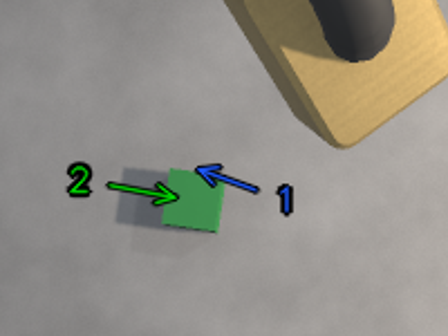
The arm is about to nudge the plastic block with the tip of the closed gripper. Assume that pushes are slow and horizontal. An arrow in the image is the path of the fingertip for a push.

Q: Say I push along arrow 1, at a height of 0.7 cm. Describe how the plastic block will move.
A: It slides, and turns counterclockwise by about 50° (seen from above).
